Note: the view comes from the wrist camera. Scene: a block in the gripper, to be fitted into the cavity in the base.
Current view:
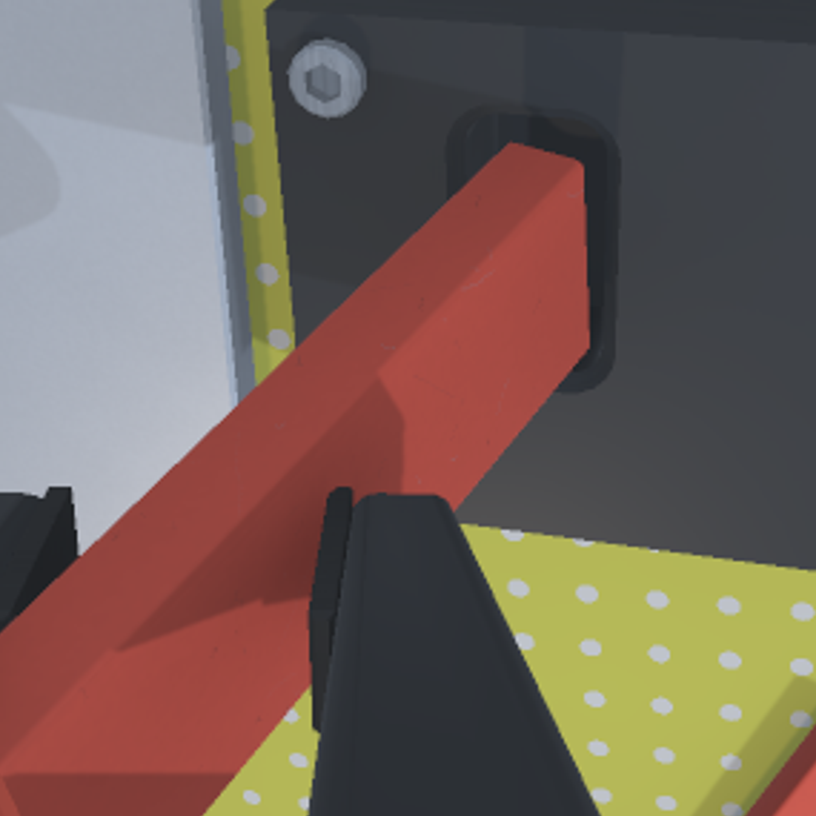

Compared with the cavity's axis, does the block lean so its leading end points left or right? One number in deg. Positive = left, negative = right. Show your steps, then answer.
Leading end at (552, 246)
50 mm back along its center line: (169, 663)
If it were straight, that would be at (385, 637)
The difference has a component of 196.2 px left
At about 16.35 px/mm, that's 196.2 / 16.35 = 12.0 mm
Its tail end leans asin(12.0 / 50) = 14° that way, so its leading end points right
Answer: -14
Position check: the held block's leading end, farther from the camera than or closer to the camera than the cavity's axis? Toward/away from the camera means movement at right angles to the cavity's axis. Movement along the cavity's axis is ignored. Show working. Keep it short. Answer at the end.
Leading end at (552, 246), cavity at (532, 255)
Gap along the axis ≈ 2.7 mm
Pushed straight in, it lands at (558, 232)
Its miss has a component of 31.7 px closer to the camera
Scale that way ≈ 9.97 px/mm
Offset = 31.7 / 9.97 = 3.2 mm
Answer: closer
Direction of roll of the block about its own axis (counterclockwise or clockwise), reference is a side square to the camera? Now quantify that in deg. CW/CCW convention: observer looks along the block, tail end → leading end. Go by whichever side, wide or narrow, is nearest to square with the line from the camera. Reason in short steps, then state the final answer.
Across its leading end, its midline runs from (521, 237) to (584, 256)
Square to the camera, that would run from (526, 222) to (579, 270)
So it's rolled about 35° counterclockwise
Answer: counterclockwise, 35°
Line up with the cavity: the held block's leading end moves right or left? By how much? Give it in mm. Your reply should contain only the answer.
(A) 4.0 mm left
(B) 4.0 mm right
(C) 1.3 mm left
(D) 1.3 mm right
C
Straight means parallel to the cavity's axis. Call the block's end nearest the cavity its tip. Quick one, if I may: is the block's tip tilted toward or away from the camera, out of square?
Toward
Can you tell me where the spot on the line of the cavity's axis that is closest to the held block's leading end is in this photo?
(526, 269)
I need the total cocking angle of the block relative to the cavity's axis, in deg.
21°
